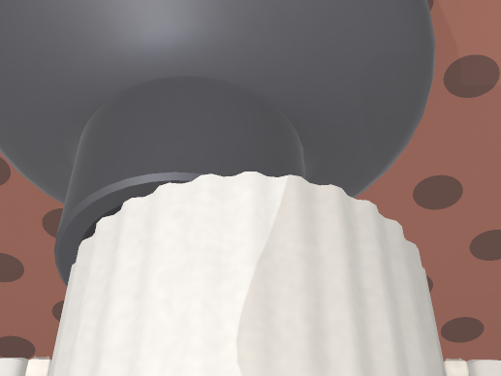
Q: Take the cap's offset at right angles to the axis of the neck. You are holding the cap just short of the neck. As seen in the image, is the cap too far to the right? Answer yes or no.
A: Yes
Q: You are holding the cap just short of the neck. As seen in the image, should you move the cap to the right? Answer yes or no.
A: No
